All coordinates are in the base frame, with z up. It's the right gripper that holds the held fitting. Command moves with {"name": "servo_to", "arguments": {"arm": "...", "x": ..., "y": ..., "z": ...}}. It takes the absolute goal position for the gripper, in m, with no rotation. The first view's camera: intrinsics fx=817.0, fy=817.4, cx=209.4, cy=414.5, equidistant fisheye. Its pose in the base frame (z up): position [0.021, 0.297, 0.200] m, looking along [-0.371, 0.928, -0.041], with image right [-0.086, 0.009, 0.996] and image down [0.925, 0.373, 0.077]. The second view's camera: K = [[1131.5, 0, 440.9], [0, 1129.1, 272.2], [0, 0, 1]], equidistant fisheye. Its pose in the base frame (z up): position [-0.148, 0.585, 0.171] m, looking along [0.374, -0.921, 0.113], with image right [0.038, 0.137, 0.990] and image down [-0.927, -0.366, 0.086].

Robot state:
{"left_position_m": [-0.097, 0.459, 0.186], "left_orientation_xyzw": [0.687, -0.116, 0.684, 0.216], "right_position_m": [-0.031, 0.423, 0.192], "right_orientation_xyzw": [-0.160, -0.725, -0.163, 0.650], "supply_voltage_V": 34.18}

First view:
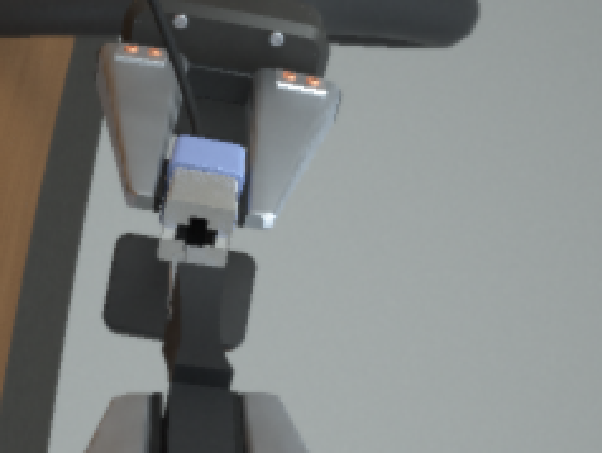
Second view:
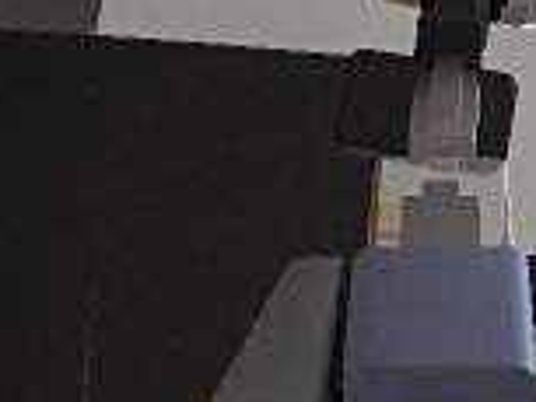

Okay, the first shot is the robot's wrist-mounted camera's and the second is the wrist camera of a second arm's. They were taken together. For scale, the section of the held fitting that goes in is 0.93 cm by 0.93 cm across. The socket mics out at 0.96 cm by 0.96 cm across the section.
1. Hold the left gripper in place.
{"name": "servo_to", "arguments": {"arm": "left", "x": -0.097, "y": 0.459, "z": 0.186}}
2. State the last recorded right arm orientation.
[-0.160, -0.725, -0.163, 0.650]
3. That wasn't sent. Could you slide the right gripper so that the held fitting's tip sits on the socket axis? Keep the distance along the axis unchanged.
{"name": "servo_to", "arguments": {"arm": "right", "x": -0.030, "y": 0.425, "z": 0.192}}
